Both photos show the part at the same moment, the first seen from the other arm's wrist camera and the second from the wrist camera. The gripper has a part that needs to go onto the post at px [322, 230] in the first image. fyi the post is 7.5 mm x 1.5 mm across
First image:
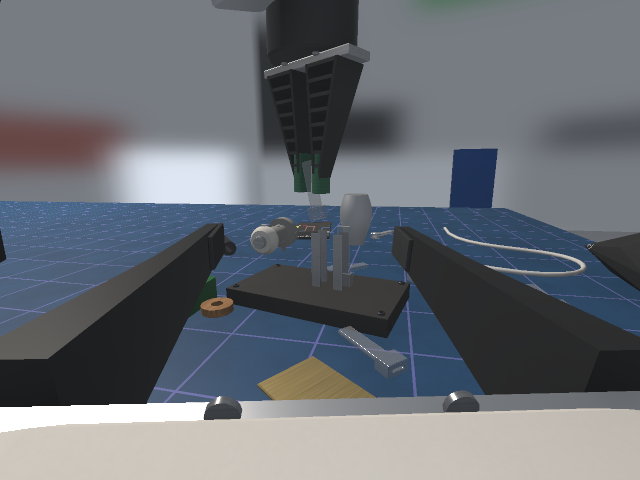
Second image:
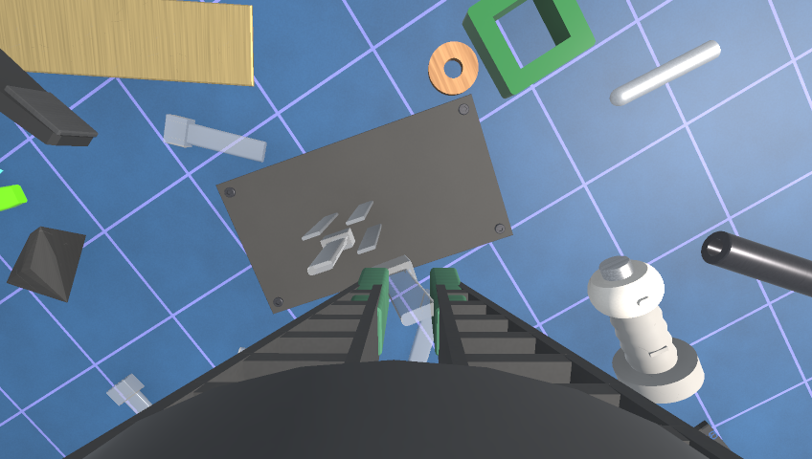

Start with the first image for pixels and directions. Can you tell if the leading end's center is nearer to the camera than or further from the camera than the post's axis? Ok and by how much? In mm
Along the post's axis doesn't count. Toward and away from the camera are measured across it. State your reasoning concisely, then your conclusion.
The first image: leading end at [318, 218], post at [322, 230]
The second image: leading end at [391, 270], post at [366, 249]
Let g be the gap along the axis, d the offset away from the first image's camera, and s the offset to the right in the first image
s ≈ -2.9 mm
In the first image it looks 9.4 mm out along the axis: 0.98 g + 0.19 d = 9.4
In the second image it looks 11.3 mm across the axis (right is positive): 0.91 d - 0.41 s = 11.3
Solving: g = 7.4 mm, d = 11.1 mm
So: further, 11.1 mm
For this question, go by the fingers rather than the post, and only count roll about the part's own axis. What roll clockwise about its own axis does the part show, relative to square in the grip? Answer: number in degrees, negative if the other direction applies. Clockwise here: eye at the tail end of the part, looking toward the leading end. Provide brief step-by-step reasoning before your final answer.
Across its leading end, its midline runs from [311, 220] to [326, 217]
Square in the fingers, that would run from [313, 219] to [324, 218]
So it's rolled about 18° anticlockwise
So: -18
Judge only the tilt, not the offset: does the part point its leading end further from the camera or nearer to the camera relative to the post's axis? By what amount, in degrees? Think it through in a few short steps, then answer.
If it were straight, the part would be seen about 81° from end-on
It's seen about 86° from end-on
Its tail end leans 86 - 81 = 5° further from the camera, so its leading end points nearer to the camera
So: nearer, 5°
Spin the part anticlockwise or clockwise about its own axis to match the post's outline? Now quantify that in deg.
anticlockwise, 1°
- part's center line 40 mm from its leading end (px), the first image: [309, 170]
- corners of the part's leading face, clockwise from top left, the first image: [309, 220], [313, 219], [328, 217], [324, 218]
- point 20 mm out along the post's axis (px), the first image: [322, 205]
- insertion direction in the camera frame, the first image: [0.01, 0.98, 0.22]
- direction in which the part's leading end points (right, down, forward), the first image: [0.19, 0.97, 0.13]
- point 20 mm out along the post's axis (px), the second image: [360, 265]
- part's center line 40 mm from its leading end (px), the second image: [414, 305]
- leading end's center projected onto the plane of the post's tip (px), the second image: [391, 264]
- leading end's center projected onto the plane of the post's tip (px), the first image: [318, 227]
